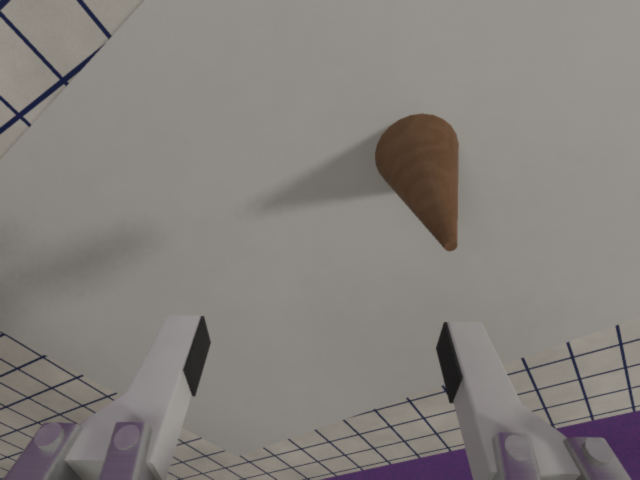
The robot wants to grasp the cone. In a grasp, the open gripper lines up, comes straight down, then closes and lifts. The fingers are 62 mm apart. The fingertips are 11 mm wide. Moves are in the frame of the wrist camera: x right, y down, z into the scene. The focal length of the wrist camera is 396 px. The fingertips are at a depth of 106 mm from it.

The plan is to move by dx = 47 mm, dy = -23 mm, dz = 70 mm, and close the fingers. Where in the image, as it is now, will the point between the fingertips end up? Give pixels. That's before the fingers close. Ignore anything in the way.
(427, 243)

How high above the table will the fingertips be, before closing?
43 mm

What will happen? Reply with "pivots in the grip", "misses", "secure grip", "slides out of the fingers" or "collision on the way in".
misses

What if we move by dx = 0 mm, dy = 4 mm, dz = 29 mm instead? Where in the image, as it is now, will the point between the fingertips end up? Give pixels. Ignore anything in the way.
(322, 322)

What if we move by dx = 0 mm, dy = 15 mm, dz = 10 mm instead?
(322, 375)
